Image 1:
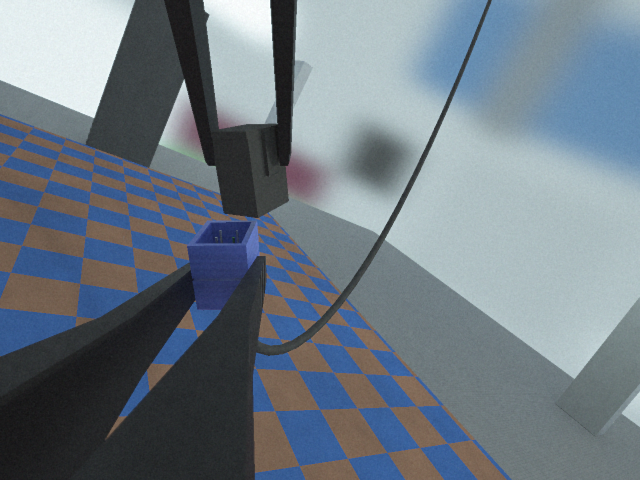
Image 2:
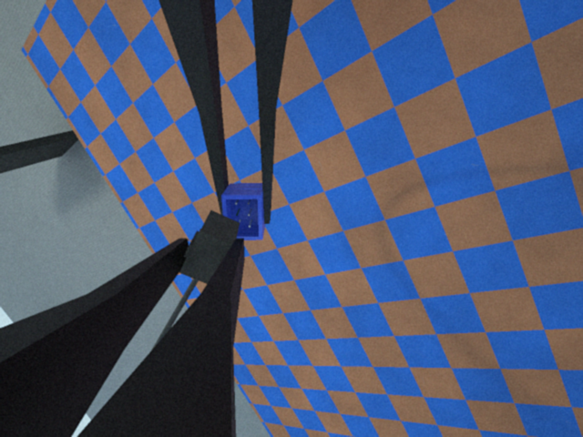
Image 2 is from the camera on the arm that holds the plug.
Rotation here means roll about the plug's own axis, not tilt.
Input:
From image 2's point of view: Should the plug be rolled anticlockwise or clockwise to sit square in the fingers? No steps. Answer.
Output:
anticlockwise
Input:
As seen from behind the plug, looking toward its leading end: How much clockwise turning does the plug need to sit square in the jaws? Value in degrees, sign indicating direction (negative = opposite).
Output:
-28
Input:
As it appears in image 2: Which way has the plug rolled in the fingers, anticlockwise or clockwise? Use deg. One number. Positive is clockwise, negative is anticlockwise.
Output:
28
